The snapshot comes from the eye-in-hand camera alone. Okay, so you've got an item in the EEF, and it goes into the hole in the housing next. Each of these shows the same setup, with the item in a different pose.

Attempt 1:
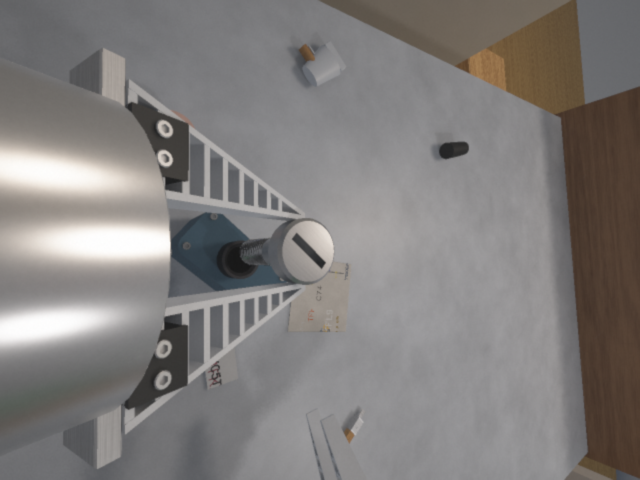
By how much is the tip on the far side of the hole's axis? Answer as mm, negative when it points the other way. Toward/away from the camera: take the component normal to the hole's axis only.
+3

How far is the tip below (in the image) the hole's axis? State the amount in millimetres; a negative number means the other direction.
-5

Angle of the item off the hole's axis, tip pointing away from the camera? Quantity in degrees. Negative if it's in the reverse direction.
0
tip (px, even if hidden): [251, 251]

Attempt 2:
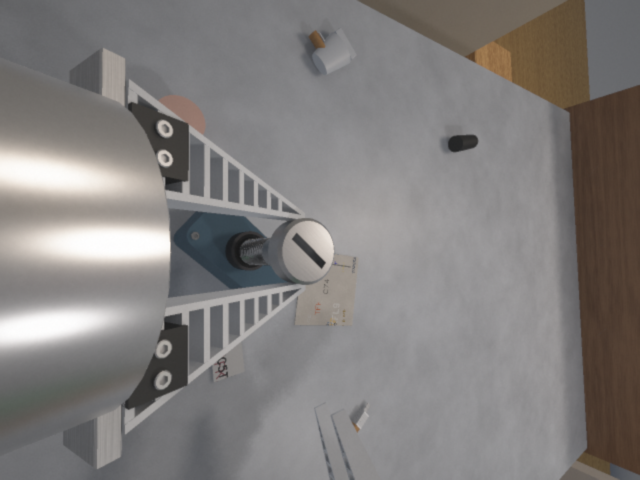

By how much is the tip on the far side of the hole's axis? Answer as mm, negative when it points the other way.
0

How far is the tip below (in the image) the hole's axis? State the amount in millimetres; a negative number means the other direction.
+1

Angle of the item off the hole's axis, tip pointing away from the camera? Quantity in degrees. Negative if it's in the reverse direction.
0
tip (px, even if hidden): [251, 251]
